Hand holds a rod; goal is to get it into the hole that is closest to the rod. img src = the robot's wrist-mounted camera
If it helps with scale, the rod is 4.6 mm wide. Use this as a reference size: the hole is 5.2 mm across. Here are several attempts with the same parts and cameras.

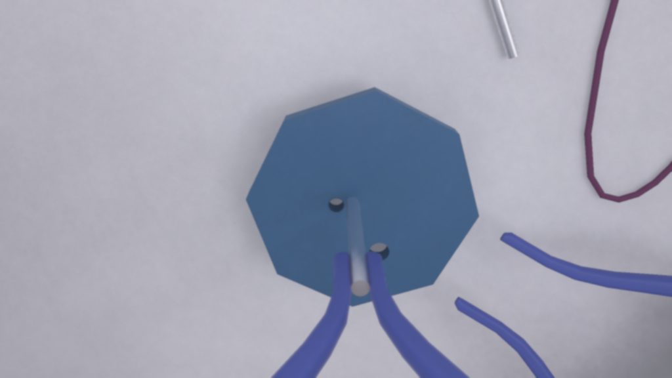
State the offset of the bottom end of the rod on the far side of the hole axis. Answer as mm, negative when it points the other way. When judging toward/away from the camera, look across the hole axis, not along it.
-3
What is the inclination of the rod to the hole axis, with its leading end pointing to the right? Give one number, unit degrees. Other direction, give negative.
0
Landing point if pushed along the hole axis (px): (351, 197)

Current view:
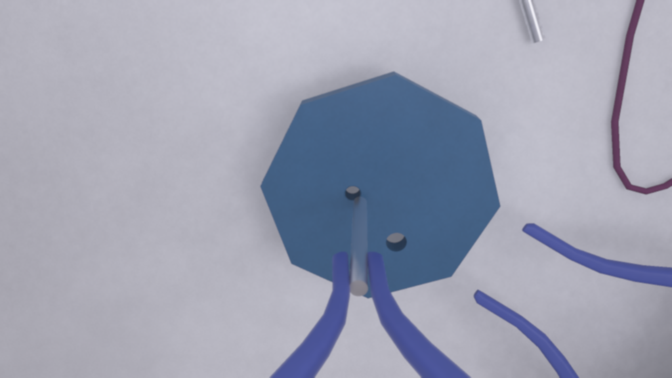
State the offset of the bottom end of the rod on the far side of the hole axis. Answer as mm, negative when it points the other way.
3
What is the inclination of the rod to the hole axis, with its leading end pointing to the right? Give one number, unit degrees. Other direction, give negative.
2
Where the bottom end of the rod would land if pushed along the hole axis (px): (359, 200)

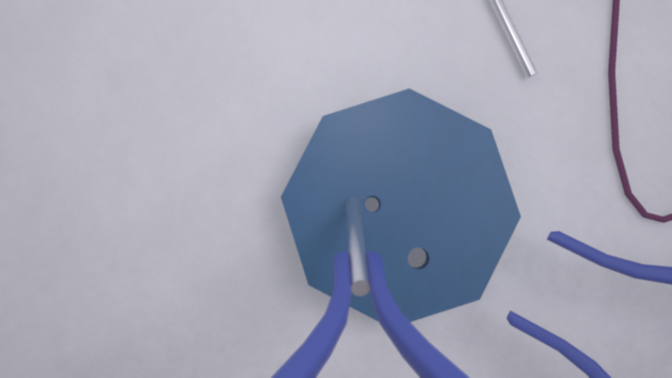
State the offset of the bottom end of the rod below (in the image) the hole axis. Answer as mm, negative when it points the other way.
0
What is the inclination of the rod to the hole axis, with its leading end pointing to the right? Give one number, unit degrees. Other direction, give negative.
-1
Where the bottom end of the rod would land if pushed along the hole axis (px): (352, 203)

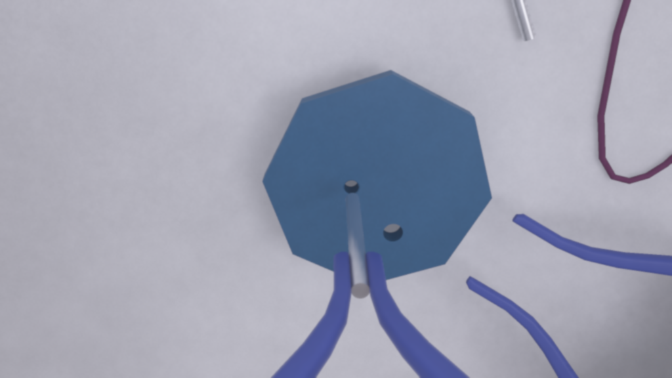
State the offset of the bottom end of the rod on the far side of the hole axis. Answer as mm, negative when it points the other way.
0
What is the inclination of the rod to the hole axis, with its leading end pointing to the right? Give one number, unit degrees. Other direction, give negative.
0
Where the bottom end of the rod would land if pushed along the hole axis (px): (351, 187)
